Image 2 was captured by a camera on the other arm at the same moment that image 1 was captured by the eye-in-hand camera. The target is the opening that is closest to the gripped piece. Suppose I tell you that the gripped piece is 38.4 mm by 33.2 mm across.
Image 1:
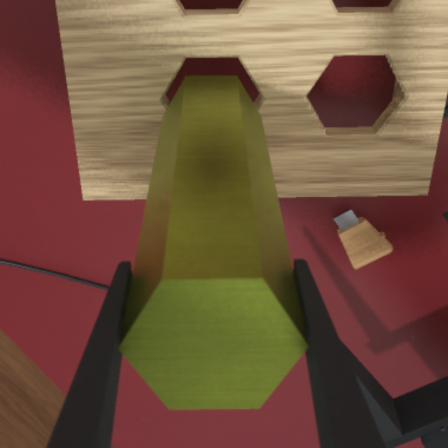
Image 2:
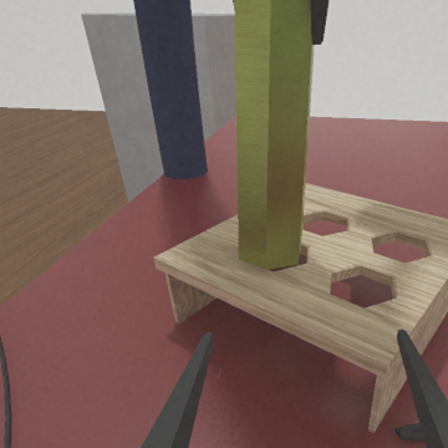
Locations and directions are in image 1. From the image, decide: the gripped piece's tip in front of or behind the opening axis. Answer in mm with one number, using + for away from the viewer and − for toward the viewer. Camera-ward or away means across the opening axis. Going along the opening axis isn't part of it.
6.5
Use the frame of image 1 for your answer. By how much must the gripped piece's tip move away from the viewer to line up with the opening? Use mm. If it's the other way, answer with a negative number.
-6.5
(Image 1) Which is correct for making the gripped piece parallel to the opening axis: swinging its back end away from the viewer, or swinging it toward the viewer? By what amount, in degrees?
Away, 6 deg
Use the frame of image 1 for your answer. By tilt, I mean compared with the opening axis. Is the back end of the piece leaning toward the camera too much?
Yes
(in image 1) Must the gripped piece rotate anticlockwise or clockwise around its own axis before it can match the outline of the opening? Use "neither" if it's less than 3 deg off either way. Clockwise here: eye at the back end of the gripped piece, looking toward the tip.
neither
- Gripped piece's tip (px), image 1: (211, 116)
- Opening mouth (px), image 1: (212, 99)
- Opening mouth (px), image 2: (278, 252)
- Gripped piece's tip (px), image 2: (271, 254)
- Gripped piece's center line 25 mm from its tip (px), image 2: (272, 212)
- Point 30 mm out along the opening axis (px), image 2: (277, 205)
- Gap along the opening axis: 1.9 mm
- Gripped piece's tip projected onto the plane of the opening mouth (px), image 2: (271, 257)
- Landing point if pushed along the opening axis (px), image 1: (211, 114)
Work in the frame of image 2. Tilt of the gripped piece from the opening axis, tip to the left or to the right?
Left
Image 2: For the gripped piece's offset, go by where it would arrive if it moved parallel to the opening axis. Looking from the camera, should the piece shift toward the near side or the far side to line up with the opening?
Far side
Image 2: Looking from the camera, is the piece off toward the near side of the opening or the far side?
Near side
